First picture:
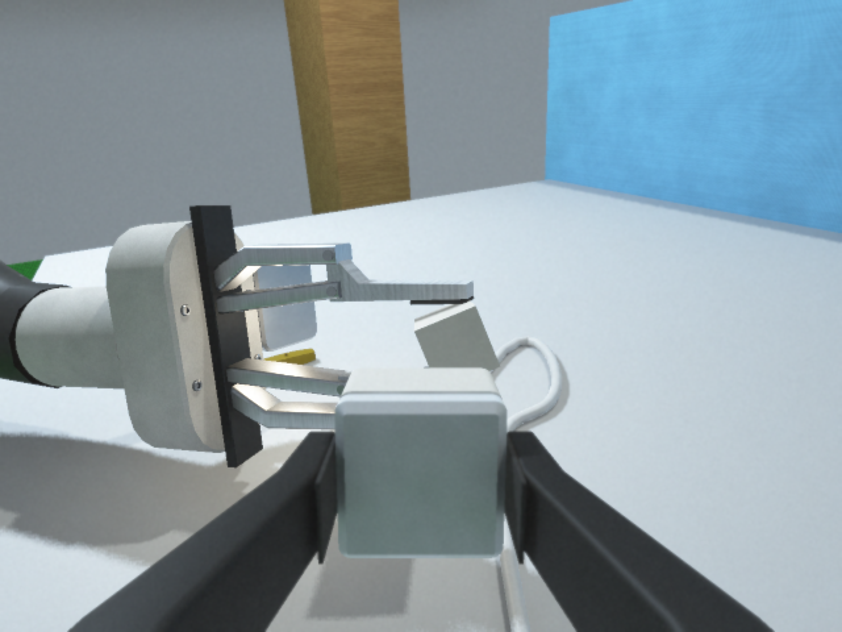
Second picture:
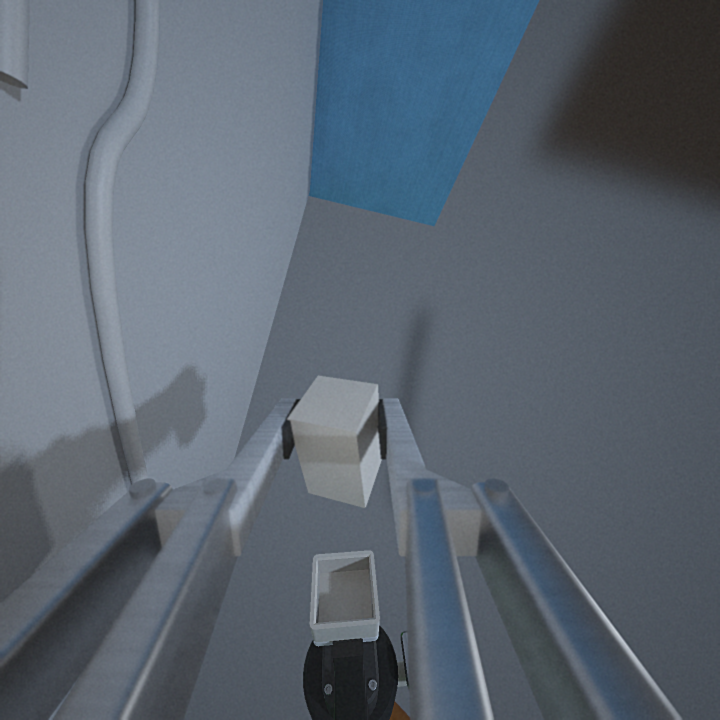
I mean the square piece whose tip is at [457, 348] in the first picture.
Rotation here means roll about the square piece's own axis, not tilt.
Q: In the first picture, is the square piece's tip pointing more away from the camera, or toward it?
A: Toward
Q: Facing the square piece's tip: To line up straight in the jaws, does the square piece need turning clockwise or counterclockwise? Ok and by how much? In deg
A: Clockwise, 18°
